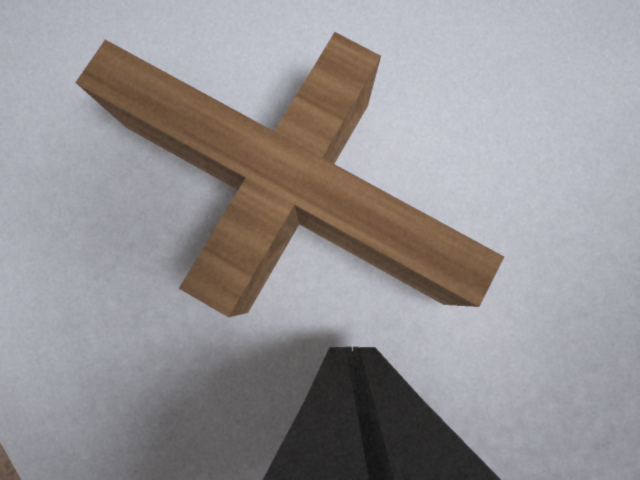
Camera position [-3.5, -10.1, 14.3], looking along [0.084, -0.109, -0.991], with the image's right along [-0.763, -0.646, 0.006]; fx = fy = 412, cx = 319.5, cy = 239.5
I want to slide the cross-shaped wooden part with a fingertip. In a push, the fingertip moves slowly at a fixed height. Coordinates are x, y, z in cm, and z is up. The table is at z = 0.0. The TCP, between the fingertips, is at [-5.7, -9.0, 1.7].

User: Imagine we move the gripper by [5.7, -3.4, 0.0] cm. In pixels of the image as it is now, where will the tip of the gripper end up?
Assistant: [281, 168]

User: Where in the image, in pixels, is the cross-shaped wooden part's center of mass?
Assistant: [288, 182]

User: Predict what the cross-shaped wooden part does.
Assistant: It slides along with almost no turn.

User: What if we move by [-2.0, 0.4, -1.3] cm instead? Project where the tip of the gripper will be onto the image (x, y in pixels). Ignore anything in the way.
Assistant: [388, 415]
